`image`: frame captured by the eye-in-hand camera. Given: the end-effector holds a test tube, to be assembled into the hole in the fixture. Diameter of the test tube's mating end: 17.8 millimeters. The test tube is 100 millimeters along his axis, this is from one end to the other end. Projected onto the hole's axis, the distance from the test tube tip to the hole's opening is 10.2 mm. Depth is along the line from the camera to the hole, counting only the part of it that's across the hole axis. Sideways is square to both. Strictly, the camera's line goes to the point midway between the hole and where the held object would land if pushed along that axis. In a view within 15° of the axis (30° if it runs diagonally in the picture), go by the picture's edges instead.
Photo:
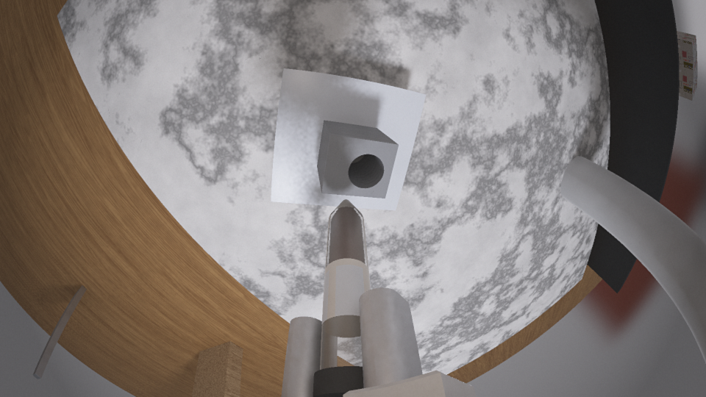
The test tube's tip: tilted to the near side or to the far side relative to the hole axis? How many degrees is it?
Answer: near side, 2°
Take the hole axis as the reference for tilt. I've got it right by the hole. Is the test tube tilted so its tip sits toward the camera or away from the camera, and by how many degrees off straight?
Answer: Tip toward the camera, 2°
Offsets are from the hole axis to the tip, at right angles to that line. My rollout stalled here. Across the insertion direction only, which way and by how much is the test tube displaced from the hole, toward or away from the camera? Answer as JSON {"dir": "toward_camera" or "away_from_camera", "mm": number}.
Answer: {"dir": "away_from_camera", "mm": 6.9}
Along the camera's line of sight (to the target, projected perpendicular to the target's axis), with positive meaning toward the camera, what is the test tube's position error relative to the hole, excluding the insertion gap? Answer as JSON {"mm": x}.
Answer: {"mm": -6.9}
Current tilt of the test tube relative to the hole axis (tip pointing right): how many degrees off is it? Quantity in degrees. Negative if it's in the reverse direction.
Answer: 11
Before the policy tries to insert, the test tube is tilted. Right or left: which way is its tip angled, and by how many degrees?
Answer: Right, 11 degrees
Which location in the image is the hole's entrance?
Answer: [366, 171]
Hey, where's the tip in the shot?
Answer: [346, 202]
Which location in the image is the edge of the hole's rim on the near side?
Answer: [359, 156]
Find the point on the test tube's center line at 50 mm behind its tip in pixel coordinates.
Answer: [346, 274]
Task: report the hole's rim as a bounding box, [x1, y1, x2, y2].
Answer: [348, 154, 383, 188]
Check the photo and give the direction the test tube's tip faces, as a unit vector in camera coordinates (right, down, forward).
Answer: [-0.03, -0.55, 0.84]
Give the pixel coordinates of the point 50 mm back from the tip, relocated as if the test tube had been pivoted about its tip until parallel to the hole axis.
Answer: [367, 263]
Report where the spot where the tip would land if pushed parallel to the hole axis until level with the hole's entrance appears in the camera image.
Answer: [343, 194]
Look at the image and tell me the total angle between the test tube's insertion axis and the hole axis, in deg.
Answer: 11°
